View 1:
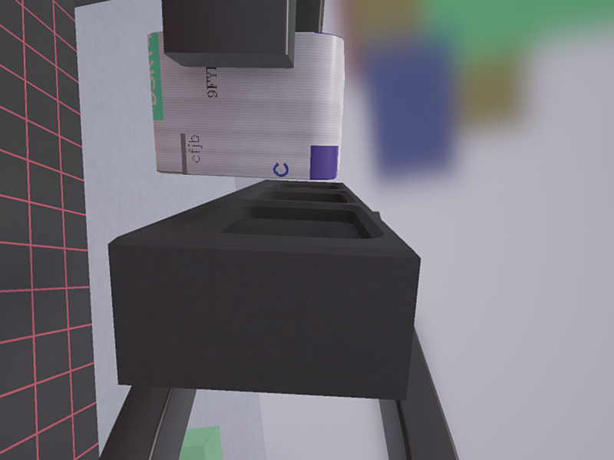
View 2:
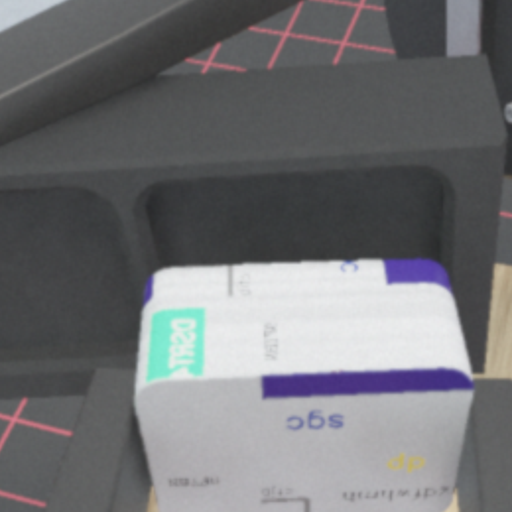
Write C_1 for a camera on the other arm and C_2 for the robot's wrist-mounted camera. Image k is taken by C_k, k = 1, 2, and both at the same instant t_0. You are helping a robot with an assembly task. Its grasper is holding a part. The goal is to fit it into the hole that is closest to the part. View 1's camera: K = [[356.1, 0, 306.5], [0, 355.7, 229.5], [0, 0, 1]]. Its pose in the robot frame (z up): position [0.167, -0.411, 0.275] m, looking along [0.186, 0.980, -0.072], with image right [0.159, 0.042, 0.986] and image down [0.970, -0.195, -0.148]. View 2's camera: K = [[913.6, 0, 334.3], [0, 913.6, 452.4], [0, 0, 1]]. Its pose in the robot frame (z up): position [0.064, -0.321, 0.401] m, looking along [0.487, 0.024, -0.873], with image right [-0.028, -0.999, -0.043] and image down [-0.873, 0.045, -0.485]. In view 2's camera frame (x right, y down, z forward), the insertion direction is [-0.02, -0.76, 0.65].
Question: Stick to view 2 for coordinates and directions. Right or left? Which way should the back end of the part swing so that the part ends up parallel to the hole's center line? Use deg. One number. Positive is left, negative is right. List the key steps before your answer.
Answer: Leading end at [299, 347]
20 mm back along its center line: [304, 425]
If it were straight, that would be at [298, 425]
The difference has a component of 6.1 px right
At about 5.7 px/mm, that's 6.1 / 5.7 = 1.1 mm
Its back end leans asin(1.1 / 20) = 3° that way, so its leading end points left
Final answer: +3
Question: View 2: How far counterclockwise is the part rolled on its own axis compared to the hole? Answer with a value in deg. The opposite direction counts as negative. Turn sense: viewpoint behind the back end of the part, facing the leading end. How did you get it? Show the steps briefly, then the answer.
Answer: Across its leading end, its midline runs from [156, 353] to [439, 342]
Matched to the hole, that would run from [158, 360] to [440, 334]
So it's rolled about 4° clockwise
Final answer: -4
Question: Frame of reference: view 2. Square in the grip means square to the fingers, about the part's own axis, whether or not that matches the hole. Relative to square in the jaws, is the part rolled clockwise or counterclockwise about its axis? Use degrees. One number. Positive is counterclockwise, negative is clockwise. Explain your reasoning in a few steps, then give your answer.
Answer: Across its leading end, its midline runs from [156, 353] to [439, 342]
Square in the fingers, that would run from [156, 353] to [439, 342]
So it's rolled about 0°
Final answer: 0
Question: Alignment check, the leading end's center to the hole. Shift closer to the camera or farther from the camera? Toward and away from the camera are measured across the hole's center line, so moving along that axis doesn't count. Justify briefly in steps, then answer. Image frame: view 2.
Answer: View 2: leading end at [299, 347], hole at [300, 274]
View 1: leading end at [266, 167], hole at [291, 214]
Let g be the gap along the axis, d the offset away from view 2's camera, and s the offset to the right in view 2
s ≈ -0.2 mm
In view 2 it looks 13.7 mm out along the axis: 0.62 g + 0.78 d = 13.7
In view 1 it looks 12.8 mm out along the axis: 0.99 g + 0.03 d - 0.15 s = 12.8
Solving: g = 12.7 mm, d = 7.5 mm
Final answer: Closer
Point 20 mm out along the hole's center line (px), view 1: [293, 141]
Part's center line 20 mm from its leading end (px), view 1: [266, 91]
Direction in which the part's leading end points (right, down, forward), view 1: [-0.03, 0.97, 0.25]
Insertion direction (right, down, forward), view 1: [-0.04, 0.98, 0.20]
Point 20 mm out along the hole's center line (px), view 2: [300, 345]
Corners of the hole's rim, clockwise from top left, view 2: [137, 191], [446, 172], [439, 344], [180, 358]
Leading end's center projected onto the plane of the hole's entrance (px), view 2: [299, 303]
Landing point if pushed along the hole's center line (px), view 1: [265, 212]
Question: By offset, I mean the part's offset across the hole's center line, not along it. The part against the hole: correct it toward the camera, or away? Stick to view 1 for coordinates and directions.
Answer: toward the camera
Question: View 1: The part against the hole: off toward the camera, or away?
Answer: away
